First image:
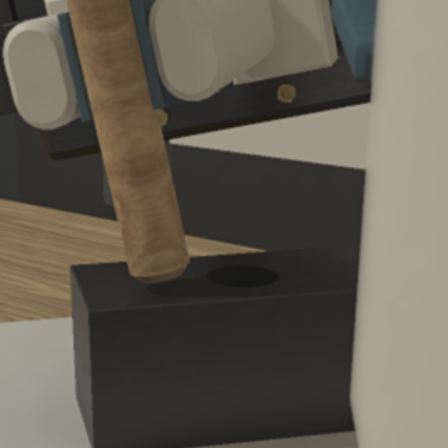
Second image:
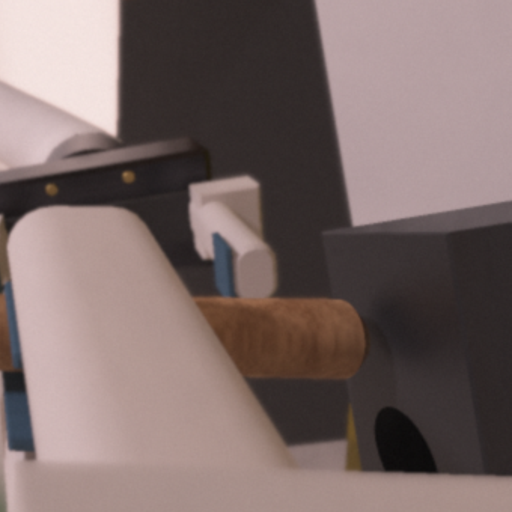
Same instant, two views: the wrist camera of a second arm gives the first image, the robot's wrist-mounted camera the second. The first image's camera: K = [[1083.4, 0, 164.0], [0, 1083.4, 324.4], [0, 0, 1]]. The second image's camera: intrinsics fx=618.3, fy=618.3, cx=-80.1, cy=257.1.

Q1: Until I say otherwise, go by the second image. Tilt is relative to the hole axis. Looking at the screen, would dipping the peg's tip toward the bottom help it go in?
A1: No
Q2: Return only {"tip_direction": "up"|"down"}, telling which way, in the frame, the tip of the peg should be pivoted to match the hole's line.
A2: {"tip_direction": "up"}
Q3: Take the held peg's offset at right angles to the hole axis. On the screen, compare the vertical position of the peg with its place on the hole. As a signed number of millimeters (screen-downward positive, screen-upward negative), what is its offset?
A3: -17 mm
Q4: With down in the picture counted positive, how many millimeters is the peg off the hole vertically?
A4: -17 mm
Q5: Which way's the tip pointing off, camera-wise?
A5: Away from the camera.
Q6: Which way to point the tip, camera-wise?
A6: Toward the camera.
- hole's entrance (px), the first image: (242, 276)
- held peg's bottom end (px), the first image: (162, 276)
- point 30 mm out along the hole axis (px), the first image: (244, 125)
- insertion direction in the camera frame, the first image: [0.01, 0.94, 0.34]
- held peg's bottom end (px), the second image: (353, 339)
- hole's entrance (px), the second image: (404, 458)
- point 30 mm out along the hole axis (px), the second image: (186, 482)
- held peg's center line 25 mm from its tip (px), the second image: (180, 335)
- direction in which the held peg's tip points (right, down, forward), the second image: [1.00, 0.01, -0.06]
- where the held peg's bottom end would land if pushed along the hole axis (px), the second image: (370, 336)
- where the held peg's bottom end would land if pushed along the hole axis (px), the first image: (162, 288)
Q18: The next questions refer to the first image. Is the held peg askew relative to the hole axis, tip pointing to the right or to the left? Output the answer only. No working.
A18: right
